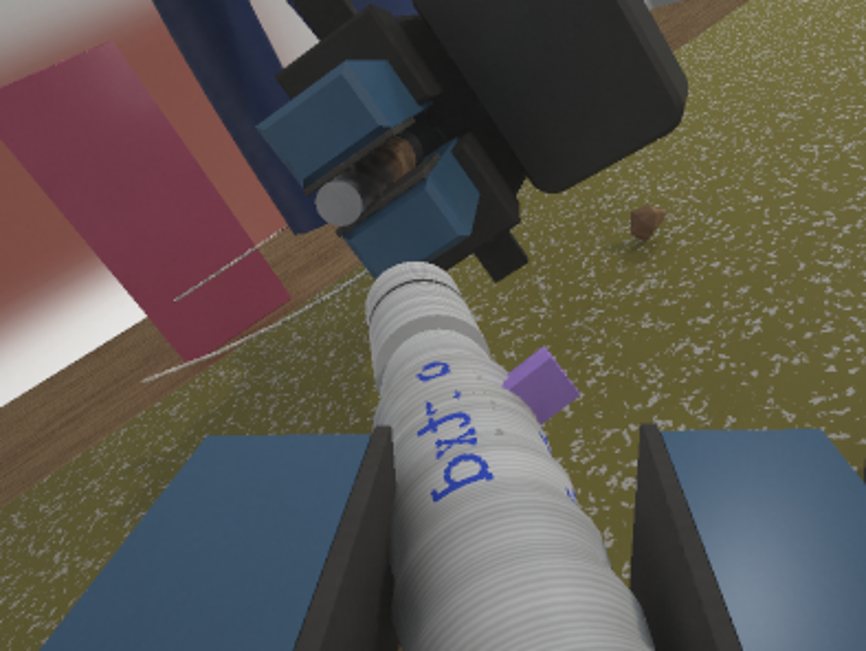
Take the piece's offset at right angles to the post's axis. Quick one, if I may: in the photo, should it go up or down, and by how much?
Up, 14.7 mm
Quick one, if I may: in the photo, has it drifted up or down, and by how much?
Down, 14.7 mm
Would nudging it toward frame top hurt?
No
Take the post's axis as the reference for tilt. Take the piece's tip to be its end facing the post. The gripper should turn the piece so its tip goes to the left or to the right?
So the tip goes to the right.
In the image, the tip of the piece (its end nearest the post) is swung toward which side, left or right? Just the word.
left
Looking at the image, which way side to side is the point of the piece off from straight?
Left
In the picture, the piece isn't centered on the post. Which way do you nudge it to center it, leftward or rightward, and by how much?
Leftward, 11.5 mm
